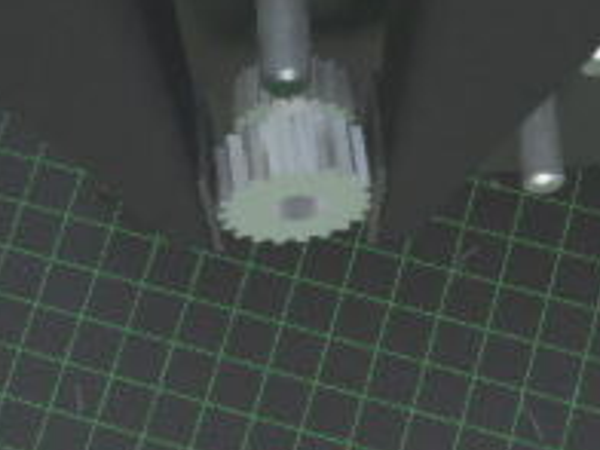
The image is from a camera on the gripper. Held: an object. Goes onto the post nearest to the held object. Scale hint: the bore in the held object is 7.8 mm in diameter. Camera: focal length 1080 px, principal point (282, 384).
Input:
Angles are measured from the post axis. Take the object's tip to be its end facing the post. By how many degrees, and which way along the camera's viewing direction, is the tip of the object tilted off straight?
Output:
5° away from the camera

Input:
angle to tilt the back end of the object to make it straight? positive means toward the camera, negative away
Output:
-5°

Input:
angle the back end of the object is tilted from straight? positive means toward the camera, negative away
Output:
+5°

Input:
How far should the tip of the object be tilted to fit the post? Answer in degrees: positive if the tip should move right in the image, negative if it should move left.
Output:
+4°

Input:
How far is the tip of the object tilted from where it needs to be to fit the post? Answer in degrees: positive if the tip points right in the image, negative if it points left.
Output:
-4°
